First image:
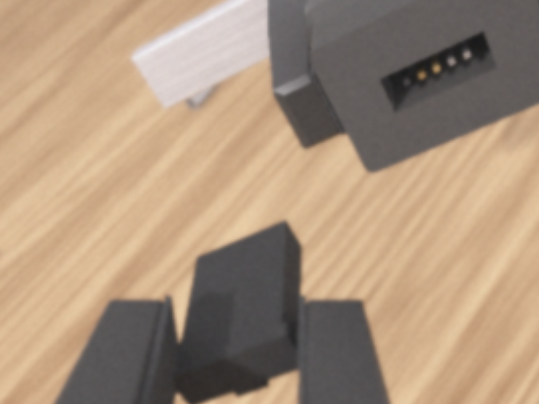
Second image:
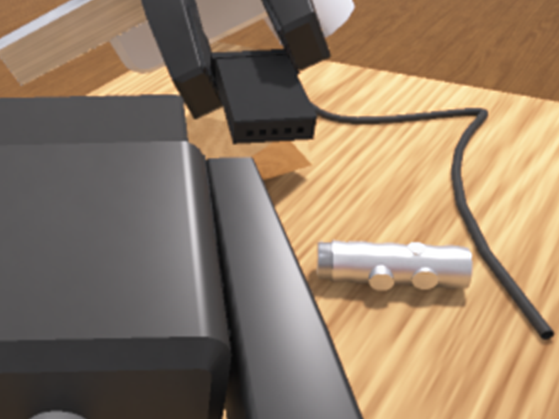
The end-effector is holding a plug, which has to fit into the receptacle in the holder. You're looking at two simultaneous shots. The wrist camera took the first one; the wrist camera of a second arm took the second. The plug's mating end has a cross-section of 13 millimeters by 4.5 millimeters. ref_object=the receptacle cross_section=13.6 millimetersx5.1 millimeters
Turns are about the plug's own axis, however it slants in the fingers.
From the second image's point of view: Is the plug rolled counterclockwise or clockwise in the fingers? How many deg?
clockwise, 25.9°

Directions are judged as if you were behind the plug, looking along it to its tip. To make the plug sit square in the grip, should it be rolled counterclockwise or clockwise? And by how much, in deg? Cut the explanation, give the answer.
clockwise, 25.9°

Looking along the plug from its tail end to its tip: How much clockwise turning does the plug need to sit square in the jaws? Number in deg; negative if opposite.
25.9

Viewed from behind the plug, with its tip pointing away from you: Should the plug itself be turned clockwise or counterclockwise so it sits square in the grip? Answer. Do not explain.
clockwise
